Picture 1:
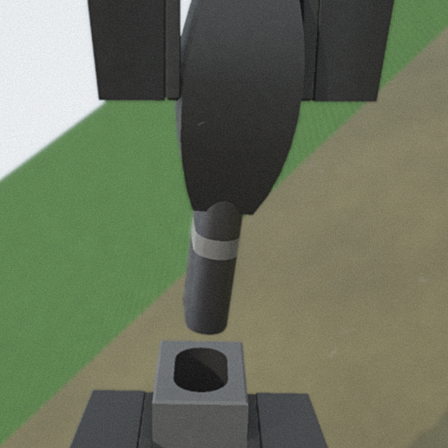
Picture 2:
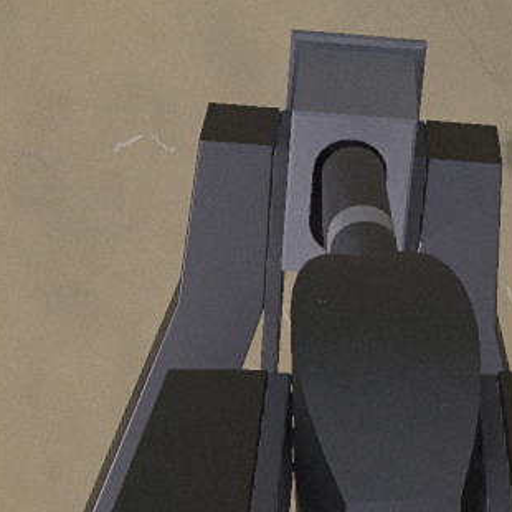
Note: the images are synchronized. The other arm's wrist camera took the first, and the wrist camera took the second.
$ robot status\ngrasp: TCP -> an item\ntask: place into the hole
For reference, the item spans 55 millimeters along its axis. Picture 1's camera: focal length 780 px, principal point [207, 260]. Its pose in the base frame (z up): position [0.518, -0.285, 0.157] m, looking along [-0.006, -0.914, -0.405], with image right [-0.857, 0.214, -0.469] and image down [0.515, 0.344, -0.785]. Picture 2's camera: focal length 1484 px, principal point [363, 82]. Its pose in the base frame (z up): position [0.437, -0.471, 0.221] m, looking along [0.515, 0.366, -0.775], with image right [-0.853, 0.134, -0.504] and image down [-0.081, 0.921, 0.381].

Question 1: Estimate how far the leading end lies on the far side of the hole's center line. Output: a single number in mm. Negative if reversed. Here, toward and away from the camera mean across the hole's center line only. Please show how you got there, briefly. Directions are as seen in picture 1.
Picture 1: leading end at [204, 315], hole at [200, 368]
Picture 2: leading end at [352, 196], hole at [347, 198]
Let g be the gap along the axis, d the offset away from picture 1's camera, and s the offset to the right in picture 1
s ≈ 0.4 mm
In picture 1 it looks 8.7 mm out along the axis: 0.88 g + 0.47 d = 8.7
In picture 2 it looks -0.2 mm out along the axis: 0.44 g - 0.9 d + 0.03 s = -0.2
Solving: g = 7.7 mm, d = 4.0 mm
Answer: 4.0

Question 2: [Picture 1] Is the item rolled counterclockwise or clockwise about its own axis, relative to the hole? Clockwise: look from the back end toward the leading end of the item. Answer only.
counterclockwise

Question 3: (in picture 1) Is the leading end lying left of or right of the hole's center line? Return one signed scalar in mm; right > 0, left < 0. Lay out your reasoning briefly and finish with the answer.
Leading end at [204, 315], hole at [200, 368]
Gap along the axis ≈ 7.7 mm
Pushed straight in, it lands at [203, 357]
Its miss has a component of 2.3 px right
Scale that way ≈ 6.06 px/mm
Offset = 2.3 / 6.06 = 0.4 mm
Answer: 0.4

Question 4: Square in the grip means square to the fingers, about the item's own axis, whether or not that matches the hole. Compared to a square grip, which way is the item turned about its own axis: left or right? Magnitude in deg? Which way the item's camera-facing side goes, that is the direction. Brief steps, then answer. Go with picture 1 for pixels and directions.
Across its leading end, its midline runs from [184, 314] to [223, 316]
Square in the fingers, that would run from [184, 314] to [223, 316]
So it's rolled about 0°
Answer: 0 degrees

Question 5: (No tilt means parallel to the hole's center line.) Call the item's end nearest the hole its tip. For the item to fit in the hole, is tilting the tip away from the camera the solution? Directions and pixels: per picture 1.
No

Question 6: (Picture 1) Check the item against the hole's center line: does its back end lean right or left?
right

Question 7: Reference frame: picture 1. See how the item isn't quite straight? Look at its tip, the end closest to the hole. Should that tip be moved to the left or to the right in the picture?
Right
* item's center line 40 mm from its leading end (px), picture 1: [236, 70]
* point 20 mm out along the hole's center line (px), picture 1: [203, 253]
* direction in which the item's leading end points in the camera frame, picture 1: [-0.12, 0.91, 0.41]
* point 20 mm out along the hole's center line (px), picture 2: [343, 282]
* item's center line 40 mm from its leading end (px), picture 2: [384, 428]
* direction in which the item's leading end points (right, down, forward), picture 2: [-0.08, -0.44, 0.90]
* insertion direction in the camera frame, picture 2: [0.01, -0.37, 0.93]
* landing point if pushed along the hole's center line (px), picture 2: [353, 167]

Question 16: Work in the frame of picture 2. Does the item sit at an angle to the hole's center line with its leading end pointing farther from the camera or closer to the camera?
closer

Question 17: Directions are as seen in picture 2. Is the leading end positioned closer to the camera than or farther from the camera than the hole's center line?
closer

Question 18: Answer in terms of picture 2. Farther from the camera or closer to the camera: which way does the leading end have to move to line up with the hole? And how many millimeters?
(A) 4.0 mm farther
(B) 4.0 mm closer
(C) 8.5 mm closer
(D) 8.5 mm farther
A
